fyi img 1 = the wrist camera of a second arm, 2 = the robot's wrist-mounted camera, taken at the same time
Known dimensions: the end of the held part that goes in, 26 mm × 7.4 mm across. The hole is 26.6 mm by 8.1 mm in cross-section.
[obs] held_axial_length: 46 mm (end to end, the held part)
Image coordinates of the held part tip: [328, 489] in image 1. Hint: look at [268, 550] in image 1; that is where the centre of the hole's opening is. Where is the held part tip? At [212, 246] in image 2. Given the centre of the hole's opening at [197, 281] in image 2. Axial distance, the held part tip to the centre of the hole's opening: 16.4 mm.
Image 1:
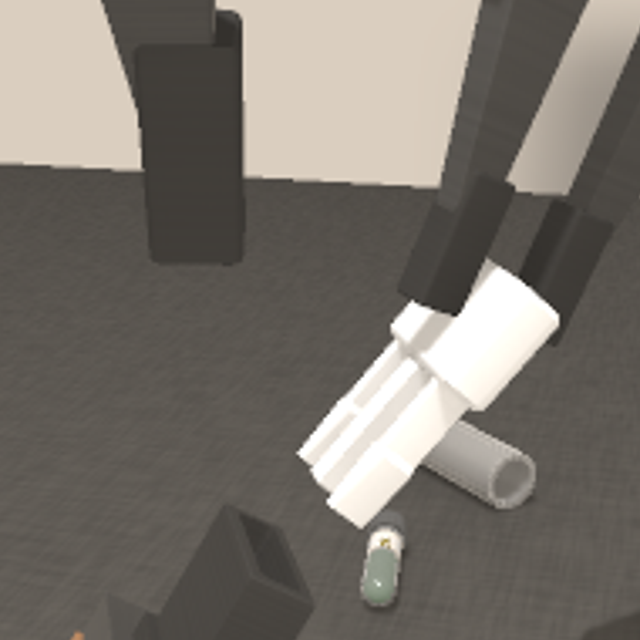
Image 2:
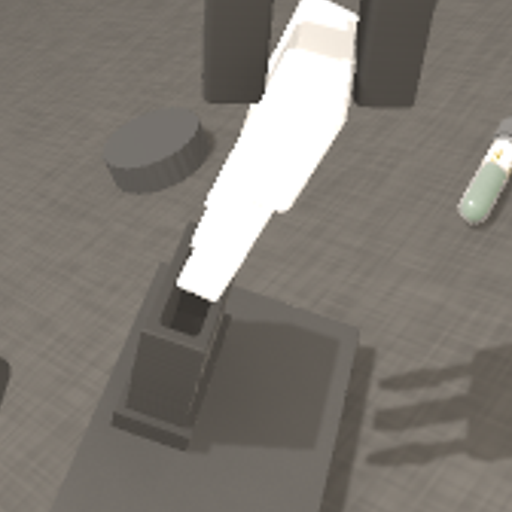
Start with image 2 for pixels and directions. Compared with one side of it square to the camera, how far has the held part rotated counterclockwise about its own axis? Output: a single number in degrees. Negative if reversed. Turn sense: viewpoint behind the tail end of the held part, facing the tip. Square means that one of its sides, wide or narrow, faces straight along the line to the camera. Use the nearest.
8.6

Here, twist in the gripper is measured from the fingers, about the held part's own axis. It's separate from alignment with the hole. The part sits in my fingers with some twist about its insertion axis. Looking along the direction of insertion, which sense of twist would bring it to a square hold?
Counterclockwise

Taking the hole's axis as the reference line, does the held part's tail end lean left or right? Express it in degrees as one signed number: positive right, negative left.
10.3

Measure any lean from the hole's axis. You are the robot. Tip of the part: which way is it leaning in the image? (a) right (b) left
b

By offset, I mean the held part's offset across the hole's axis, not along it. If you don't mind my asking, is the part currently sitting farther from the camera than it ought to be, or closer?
closer

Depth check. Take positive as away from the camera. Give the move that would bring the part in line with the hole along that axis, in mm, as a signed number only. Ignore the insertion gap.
+5.6
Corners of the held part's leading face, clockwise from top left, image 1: [297, 451], [327, 474], [362, 529], [330, 506]
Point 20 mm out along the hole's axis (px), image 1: [325, 456]
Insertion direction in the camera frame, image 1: [-0.50, 0.83, 0.27]
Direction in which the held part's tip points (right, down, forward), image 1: [-0.64, 0.74, 0.19]
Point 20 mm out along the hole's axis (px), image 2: [216, 210]
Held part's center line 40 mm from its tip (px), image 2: [306, 82]
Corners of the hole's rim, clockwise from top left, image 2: [196, 230], [233, 242], [198, 338], [157, 324]
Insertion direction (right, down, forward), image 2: [-0.15, 0.65, 0.74]
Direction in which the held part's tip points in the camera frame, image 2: [-0.32, 0.59, 0.74]
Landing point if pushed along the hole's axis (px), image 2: [196, 304]
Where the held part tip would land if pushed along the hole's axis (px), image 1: [281, 567]

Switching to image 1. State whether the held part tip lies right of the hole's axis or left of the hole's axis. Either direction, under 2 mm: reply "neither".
Right

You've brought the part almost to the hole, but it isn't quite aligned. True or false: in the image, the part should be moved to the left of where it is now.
True
